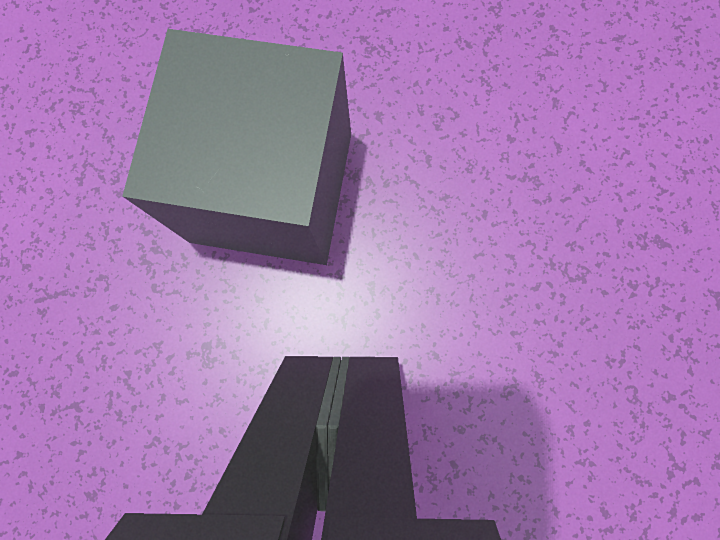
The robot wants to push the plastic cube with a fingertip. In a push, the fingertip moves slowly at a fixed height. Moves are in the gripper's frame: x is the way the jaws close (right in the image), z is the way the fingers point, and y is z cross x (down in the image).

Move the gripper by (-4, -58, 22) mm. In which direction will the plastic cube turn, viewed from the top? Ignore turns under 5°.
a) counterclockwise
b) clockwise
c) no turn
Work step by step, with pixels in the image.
The push goes from (341, 388) to (331, 181).
In the image, it goes mostly up.
The center of mass is at (256, 160). Projected to the push's height, it's at (265, 176).
The push's line passes right of the center of mass.
Pushing up, right of the center of mass, turns it counterclockwise.
Answer: a
